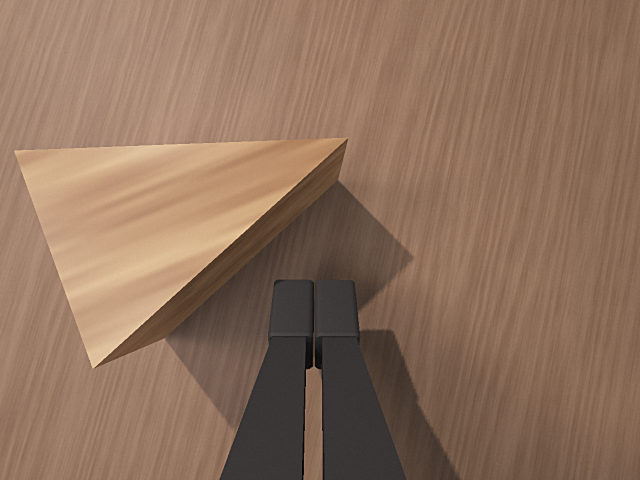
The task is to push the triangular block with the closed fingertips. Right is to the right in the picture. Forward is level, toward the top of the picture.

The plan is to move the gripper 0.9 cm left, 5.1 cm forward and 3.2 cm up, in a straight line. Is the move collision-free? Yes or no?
No
